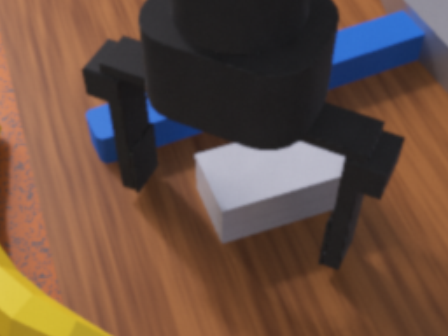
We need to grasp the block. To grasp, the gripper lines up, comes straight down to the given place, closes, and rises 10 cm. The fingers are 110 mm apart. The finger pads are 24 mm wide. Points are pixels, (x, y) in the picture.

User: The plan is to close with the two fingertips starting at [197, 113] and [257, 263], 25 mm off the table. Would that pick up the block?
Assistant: Yes.
